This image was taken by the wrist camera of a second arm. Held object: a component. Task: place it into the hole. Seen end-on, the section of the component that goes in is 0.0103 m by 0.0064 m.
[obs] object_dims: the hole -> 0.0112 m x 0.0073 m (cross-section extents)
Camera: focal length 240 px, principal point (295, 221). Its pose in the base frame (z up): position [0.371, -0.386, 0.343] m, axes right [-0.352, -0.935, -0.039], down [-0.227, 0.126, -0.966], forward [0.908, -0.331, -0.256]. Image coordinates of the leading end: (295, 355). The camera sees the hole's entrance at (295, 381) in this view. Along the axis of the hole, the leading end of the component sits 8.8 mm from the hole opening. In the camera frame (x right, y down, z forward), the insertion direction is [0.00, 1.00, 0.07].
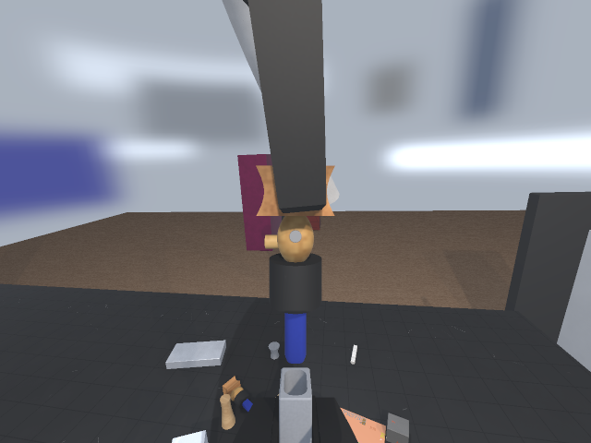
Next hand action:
It's lined up and straight, so slide it straight in.
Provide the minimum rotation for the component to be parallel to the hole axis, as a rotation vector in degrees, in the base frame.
[0, 0, 0]
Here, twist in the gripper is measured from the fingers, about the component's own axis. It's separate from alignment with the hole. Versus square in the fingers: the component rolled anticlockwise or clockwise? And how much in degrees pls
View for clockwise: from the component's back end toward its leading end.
0°
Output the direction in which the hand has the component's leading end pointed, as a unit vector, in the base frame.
[-0.17, 0.10, -0.98]
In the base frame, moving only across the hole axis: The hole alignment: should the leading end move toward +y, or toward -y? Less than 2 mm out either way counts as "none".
none
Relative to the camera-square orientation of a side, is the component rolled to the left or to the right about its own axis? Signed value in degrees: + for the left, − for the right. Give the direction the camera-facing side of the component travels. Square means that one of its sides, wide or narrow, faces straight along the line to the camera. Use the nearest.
0
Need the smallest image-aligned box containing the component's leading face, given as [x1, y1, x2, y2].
[287, 347, 303, 363]
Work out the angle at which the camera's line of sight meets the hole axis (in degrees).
53°
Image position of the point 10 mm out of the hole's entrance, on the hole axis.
(295, 351)
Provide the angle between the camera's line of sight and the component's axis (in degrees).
57°
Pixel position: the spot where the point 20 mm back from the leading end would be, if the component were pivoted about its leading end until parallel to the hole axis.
(295, 293)
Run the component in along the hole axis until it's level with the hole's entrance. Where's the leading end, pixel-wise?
(295, 381)
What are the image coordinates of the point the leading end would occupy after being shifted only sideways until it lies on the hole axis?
(295, 355)
